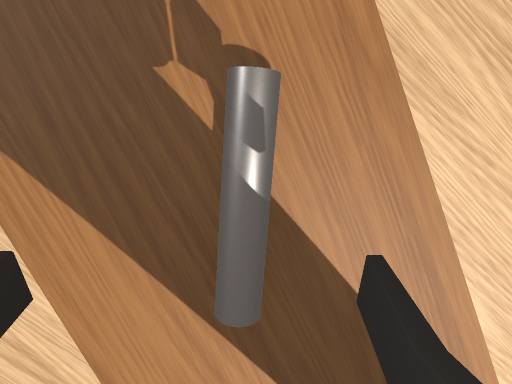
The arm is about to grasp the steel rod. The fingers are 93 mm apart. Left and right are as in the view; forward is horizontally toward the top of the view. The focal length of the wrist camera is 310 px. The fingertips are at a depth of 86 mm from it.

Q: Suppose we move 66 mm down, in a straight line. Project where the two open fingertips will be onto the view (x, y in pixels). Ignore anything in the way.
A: [123, 212] and [315, 214]

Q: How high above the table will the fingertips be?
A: 28 mm

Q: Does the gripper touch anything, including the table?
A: No.
